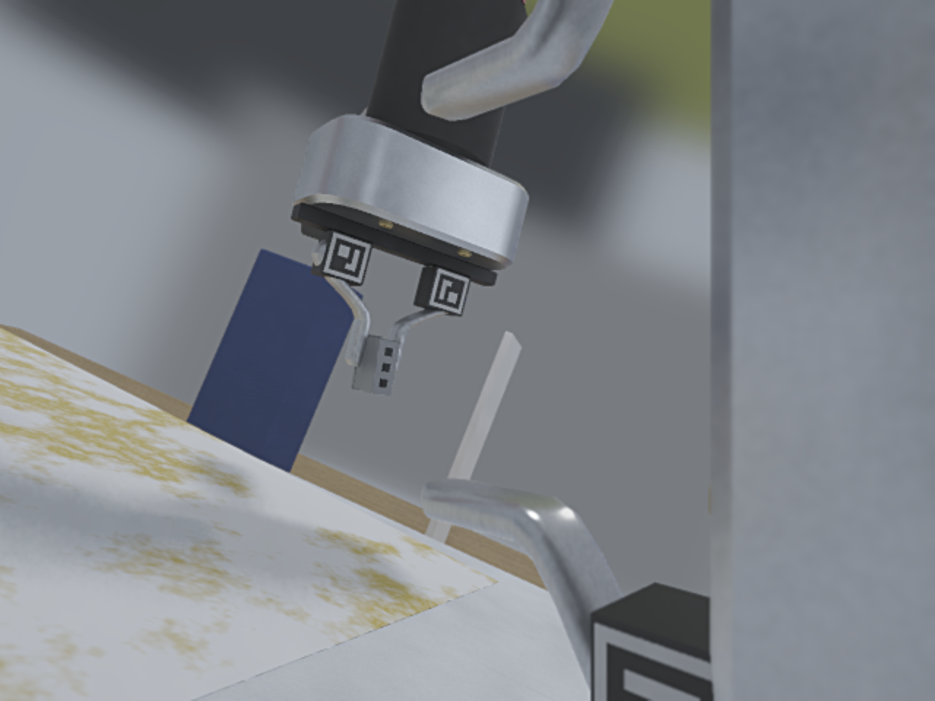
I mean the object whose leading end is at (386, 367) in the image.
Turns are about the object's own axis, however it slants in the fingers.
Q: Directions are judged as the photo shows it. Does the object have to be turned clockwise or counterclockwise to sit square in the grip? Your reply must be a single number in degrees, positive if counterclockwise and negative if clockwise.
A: -5

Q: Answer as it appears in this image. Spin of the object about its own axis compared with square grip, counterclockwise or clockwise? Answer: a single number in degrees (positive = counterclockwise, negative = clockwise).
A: 5

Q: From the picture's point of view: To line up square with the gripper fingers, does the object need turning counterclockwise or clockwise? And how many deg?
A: Clockwise, 5°
